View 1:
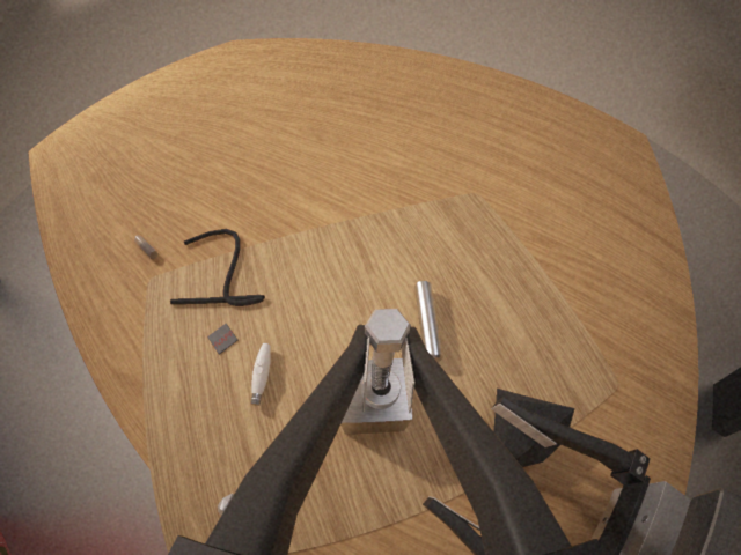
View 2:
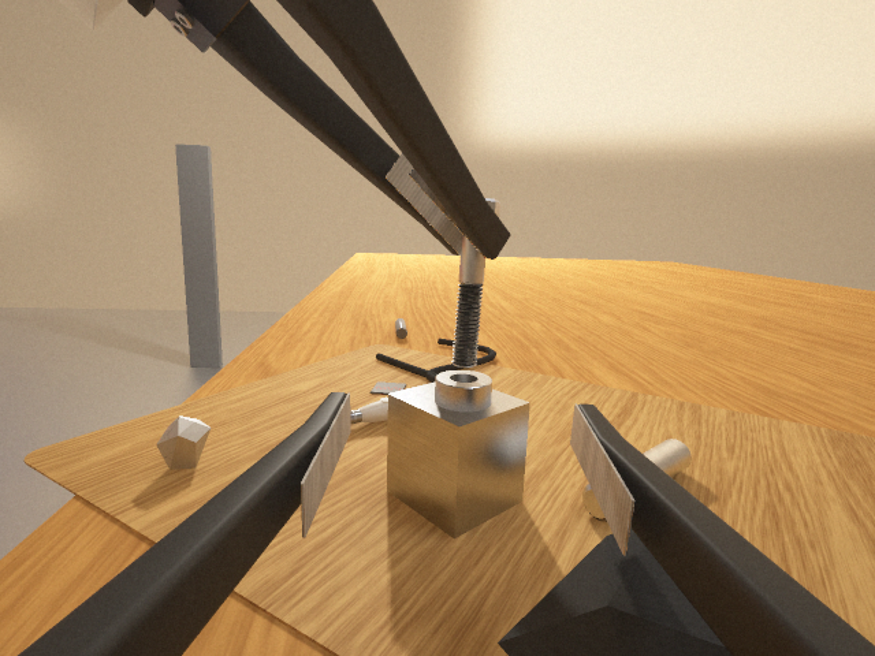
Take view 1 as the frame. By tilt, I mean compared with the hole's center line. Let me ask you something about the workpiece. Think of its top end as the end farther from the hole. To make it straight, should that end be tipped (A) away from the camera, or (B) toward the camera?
B

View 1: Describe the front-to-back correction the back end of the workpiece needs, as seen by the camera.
Leaning toward the camera

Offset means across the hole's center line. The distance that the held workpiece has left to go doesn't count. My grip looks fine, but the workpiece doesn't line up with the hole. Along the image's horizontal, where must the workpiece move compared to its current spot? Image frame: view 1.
To the right of it.

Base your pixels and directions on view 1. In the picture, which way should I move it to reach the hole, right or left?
right

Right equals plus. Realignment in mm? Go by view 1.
2 mm
